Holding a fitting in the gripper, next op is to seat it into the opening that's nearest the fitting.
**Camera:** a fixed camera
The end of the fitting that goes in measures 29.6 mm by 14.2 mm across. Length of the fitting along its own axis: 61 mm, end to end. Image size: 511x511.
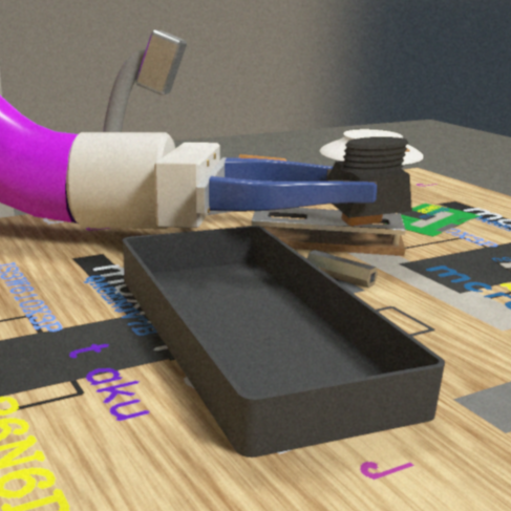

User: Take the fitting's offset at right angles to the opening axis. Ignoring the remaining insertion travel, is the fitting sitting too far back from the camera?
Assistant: No.
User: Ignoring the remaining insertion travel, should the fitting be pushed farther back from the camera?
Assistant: Yes.
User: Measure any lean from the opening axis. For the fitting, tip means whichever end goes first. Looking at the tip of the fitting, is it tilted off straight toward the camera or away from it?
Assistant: Away
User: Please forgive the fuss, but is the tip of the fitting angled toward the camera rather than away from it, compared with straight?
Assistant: No
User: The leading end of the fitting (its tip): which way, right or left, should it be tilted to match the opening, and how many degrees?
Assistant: Right, 5°
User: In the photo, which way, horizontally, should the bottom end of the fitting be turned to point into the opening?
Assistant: Right
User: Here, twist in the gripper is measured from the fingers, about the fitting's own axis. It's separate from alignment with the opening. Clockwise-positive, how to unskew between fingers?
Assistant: +31°
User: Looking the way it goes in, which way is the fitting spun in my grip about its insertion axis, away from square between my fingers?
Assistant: Counterclockwise
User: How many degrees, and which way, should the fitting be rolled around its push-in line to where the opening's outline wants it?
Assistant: 31° clockwise.
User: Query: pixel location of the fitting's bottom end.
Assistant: (361,220)
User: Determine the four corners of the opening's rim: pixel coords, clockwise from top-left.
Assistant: (348,216), (388,218), (390,224), (349,222)
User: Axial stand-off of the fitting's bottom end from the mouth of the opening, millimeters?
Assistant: 6 mm
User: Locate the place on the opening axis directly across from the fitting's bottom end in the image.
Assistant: (370,213)
